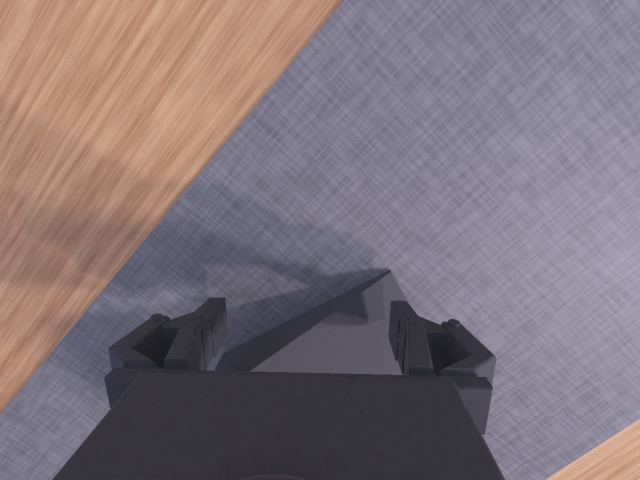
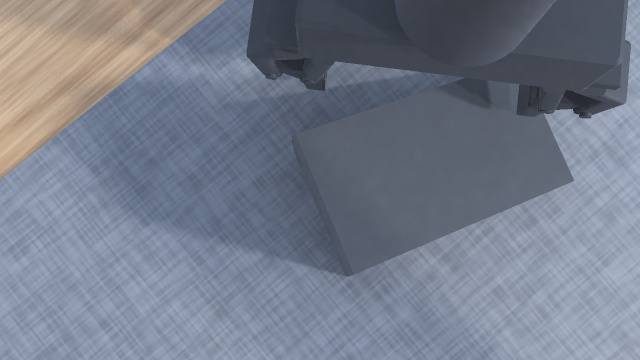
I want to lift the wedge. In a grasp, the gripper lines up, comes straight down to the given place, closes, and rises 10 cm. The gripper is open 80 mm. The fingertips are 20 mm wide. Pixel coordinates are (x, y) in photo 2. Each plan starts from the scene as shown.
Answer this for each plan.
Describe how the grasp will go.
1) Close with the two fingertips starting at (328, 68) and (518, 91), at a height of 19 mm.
It slips out of the fingers as they lift.
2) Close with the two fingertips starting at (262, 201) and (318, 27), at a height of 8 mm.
It slips out of the fingers as they lift.
